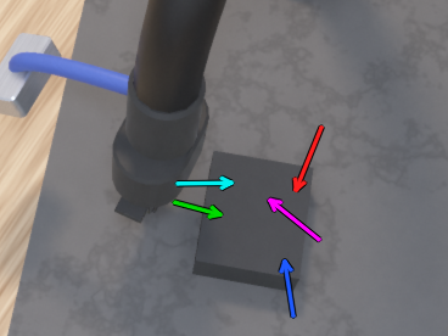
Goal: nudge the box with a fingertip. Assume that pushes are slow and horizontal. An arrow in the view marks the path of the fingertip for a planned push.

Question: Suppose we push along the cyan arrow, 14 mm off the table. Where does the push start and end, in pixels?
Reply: From (177, 183) to (231, 182)

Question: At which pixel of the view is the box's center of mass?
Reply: (252, 220)

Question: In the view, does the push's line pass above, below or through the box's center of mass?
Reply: Above it

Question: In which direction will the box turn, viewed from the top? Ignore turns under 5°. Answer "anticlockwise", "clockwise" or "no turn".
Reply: clockwise
